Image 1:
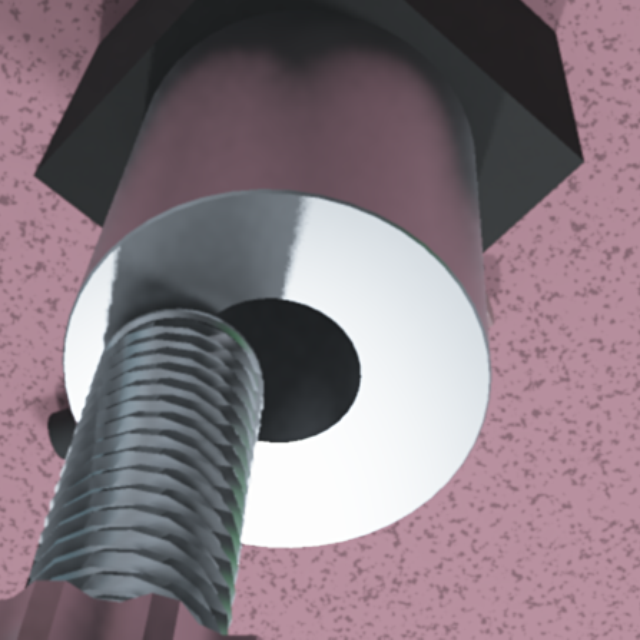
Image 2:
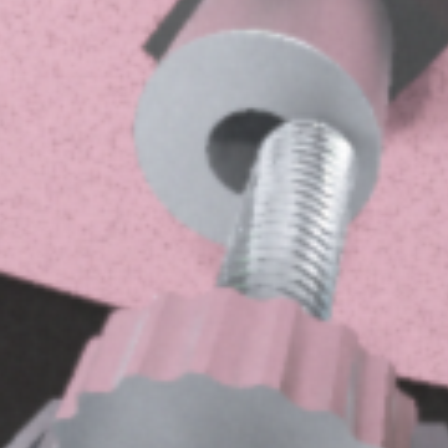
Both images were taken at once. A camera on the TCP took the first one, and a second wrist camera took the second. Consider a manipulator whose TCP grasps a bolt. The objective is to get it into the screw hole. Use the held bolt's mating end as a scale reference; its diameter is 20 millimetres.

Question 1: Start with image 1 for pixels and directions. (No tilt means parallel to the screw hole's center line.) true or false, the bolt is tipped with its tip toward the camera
false
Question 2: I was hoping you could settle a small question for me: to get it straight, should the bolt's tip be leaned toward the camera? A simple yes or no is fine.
Yes
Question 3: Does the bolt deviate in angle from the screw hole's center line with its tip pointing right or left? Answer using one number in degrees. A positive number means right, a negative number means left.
0
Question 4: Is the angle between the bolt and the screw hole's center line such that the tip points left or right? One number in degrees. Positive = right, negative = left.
0
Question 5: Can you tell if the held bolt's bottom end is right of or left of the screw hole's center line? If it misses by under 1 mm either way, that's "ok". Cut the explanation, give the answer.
Left
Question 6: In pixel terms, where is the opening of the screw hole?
(274, 372)
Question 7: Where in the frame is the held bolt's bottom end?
(181, 377)
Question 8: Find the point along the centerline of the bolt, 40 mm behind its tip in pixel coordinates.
(130, 598)
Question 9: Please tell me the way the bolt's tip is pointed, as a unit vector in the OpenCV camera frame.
[-0.01, -0.43, 0.90]
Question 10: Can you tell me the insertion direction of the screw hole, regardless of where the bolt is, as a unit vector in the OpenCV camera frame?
[0.01, -0.48, 0.88]
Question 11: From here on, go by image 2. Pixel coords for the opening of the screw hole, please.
(256, 155)
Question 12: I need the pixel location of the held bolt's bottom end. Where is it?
(308, 161)
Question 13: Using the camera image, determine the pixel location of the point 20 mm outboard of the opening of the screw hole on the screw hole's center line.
(237, 208)
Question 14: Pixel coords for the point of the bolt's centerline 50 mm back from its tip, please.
(265, 334)
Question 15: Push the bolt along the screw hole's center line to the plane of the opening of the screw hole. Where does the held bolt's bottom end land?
(309, 157)
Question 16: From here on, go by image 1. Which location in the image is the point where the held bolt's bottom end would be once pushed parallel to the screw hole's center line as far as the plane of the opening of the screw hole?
(183, 370)
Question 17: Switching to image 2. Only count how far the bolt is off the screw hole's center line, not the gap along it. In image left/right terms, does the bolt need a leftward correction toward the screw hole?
Yes
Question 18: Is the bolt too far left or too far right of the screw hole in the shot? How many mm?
Right, 10.4 mm
